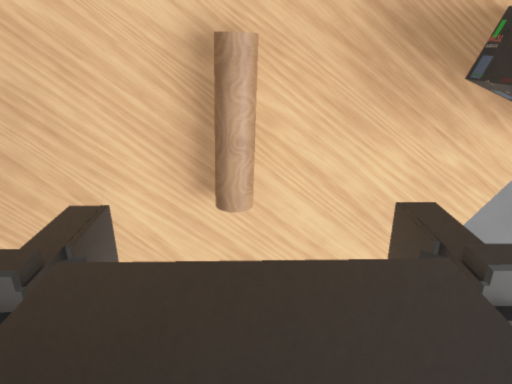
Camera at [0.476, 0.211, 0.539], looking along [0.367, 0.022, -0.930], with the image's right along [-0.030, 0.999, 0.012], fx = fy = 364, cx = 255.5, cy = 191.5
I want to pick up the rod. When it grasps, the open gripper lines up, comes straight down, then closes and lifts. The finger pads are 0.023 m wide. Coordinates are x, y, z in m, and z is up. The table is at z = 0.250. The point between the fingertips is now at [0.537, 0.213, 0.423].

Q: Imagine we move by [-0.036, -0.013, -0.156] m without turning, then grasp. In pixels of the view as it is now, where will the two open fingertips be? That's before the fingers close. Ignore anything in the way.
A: [166, 85] and [304, 84]

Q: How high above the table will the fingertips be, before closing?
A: 0.018 m

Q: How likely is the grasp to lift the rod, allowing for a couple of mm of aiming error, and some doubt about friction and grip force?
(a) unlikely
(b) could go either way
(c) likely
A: c
